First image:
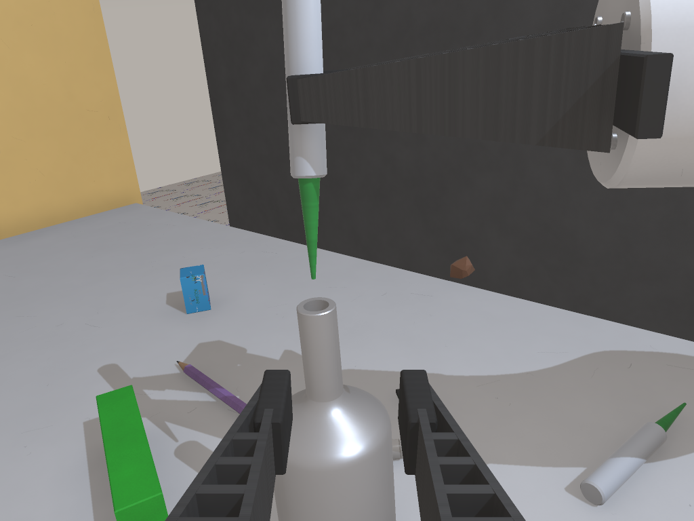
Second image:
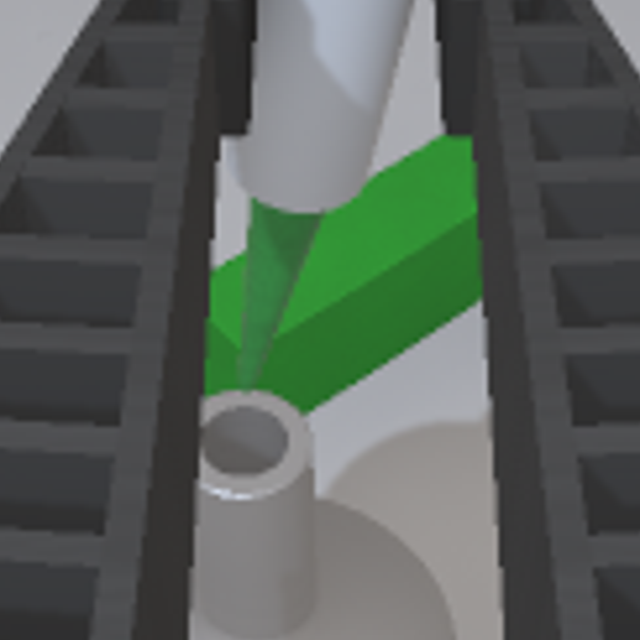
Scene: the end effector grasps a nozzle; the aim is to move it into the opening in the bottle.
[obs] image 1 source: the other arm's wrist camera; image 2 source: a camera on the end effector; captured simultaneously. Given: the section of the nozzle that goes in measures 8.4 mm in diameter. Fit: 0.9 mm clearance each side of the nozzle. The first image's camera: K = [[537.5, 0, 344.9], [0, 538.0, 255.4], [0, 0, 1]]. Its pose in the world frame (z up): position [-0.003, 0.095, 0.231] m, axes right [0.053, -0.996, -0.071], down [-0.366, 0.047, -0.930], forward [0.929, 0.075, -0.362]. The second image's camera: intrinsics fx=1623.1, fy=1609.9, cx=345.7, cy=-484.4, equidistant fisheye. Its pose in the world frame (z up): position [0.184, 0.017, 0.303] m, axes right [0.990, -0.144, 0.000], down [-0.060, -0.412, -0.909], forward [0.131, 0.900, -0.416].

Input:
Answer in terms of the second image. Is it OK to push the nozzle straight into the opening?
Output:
Not yet. Tilt the nozzle's back end 9° left, pivoting on its tip. Move the nozzle 0.7 mm left. Then guide it straight in.
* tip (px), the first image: (313, 278)
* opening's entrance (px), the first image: (316, 305)
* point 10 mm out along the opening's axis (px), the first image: (313, 282)
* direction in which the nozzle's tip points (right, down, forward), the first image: [0.03, 0.98, 0.21]
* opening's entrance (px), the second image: (243, 441)
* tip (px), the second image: (245, 387)
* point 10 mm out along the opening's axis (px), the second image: (239, 395)
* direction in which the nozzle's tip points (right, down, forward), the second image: [-0.16, 0.89, 0.42]
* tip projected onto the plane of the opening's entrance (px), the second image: (249, 439)
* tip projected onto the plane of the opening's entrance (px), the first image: (316, 304)

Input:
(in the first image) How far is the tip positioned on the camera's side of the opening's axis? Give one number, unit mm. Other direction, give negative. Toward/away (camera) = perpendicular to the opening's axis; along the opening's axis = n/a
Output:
-0.7
